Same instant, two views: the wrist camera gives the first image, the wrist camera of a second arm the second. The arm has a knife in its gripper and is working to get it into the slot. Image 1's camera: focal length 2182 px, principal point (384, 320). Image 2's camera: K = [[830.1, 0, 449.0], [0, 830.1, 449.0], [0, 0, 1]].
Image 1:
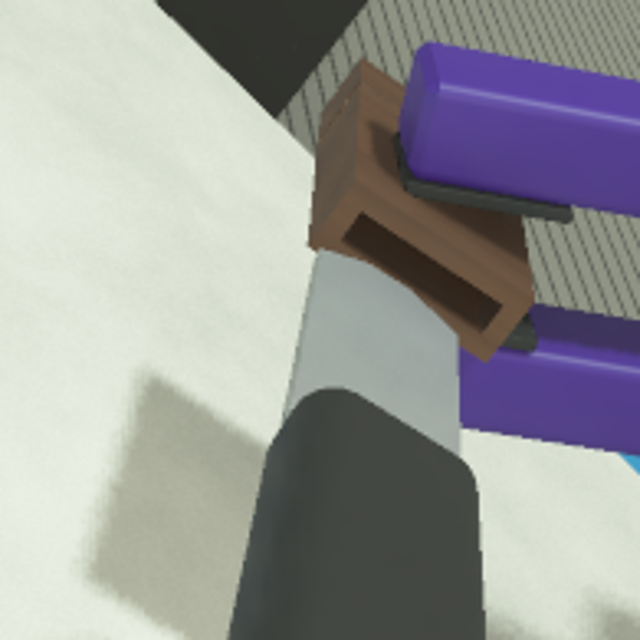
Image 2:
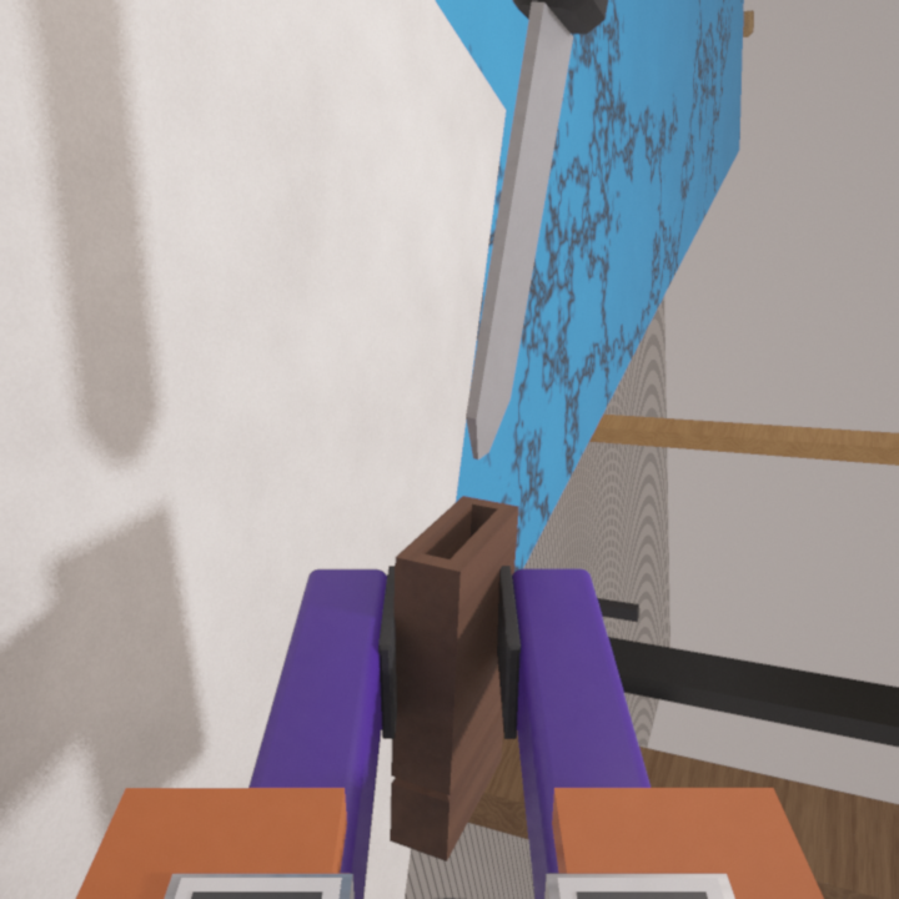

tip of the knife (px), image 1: (387, 279)
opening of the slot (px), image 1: (422, 273)
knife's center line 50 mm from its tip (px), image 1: (376, 418)
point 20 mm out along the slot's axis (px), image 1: (424, 339)
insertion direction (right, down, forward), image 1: [0.00, -0.39, 0.92]
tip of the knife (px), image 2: (481, 455)
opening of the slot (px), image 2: (461, 529)
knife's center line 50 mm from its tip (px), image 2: (536, 126)
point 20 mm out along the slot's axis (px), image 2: (467, 409)
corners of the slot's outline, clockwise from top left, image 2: (420, 553), (472, 503), (498, 508), (449, 559)
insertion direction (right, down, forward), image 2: [-0.04, 0.95, 0.32]
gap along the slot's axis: 11 mm
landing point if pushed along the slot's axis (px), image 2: (477, 517)
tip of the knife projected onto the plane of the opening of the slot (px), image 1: (387, 245)

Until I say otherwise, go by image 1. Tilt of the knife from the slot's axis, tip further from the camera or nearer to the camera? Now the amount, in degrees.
further, 7 degrees

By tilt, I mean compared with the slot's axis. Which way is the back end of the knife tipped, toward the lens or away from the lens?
Toward the lens

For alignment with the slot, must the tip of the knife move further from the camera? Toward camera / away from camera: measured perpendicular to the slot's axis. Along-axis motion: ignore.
yes

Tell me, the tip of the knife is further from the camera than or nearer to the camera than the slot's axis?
nearer

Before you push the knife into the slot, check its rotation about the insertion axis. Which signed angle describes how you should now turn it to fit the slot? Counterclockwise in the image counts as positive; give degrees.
-2°

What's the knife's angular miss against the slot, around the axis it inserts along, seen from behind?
2 degrees counterclockwise

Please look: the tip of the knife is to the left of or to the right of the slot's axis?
left

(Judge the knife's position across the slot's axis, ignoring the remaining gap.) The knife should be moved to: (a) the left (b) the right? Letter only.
b

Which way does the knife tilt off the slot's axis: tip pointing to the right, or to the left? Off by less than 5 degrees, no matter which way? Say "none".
none

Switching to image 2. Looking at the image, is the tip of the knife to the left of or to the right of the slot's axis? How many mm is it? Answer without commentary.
right, 3 mm

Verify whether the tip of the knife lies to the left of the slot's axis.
no

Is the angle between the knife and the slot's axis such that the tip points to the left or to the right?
left

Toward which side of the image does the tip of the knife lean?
Left
